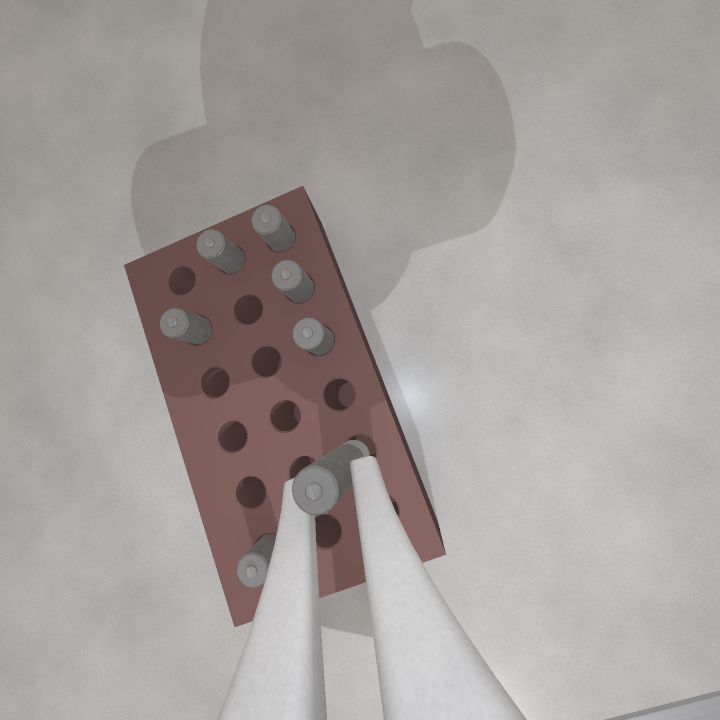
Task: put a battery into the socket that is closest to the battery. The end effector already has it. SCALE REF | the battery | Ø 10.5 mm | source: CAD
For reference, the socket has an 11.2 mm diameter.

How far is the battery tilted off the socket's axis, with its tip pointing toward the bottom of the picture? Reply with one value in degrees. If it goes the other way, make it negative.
-1
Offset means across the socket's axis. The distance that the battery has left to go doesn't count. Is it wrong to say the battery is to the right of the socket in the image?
Yes
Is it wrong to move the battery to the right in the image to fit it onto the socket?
No
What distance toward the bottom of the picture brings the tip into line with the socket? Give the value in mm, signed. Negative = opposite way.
-0.4
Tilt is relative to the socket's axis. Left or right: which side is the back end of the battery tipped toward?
Left
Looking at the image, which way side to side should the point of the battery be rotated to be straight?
Left
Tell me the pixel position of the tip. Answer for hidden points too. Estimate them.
(354, 455)
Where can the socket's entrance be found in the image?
(359, 451)
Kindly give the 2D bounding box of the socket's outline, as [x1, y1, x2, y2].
[344, 435, 375, 467]
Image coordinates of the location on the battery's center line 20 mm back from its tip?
(340, 468)
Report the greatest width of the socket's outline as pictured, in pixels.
33
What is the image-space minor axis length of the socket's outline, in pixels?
32
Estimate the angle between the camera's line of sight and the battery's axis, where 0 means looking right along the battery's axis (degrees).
15
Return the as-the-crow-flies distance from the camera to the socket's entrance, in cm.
13.5 cm
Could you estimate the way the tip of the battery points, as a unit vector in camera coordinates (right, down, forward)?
[0.18, 0.08, 0.98]
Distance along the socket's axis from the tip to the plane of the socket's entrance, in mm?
Can't tell exactly when looking along the axis: probably 0 to 14 mm. A look from the side would help.
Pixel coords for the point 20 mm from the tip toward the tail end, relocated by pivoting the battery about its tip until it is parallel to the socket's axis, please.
(344, 467)
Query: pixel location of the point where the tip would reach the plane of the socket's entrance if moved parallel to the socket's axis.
(357, 452)
